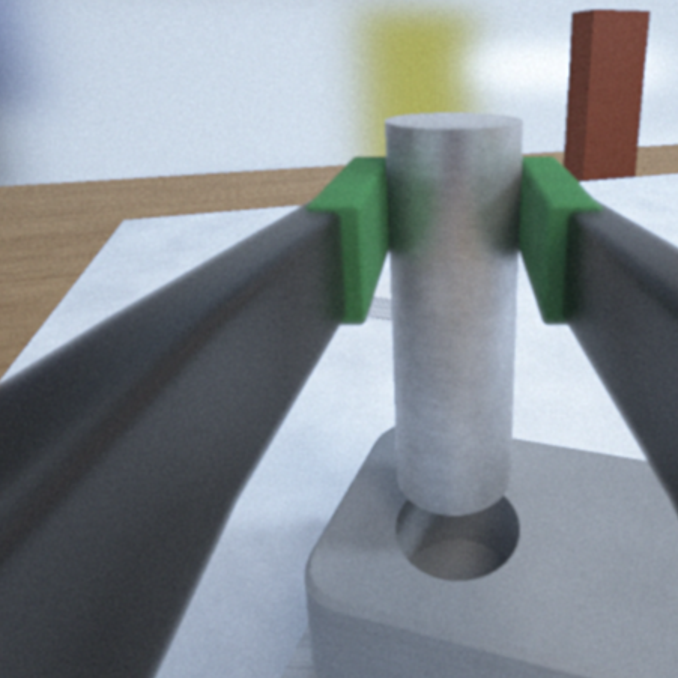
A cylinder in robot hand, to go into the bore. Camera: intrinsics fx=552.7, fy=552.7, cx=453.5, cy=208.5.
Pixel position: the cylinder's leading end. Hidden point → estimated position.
(454, 469)
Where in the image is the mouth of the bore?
(457, 524)
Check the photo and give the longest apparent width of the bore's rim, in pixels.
125
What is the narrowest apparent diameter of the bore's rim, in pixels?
102
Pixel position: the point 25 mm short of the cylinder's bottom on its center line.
(454, 384)
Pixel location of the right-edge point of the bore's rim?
(519, 524)
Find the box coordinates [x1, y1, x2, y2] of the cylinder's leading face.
[396, 432, 511, 515]
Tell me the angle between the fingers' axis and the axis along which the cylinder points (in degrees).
90.0
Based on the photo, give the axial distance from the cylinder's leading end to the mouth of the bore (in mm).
13.0
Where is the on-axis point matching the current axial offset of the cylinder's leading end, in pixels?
(458, 482)
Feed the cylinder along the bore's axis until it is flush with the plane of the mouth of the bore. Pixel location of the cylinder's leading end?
(454, 510)
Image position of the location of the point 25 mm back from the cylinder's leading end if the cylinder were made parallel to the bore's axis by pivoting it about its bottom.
(454, 384)
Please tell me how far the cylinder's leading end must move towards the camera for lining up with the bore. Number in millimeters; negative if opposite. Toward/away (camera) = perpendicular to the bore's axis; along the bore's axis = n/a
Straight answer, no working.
4.4
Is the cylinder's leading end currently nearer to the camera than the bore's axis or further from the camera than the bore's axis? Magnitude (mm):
4.4 mm further
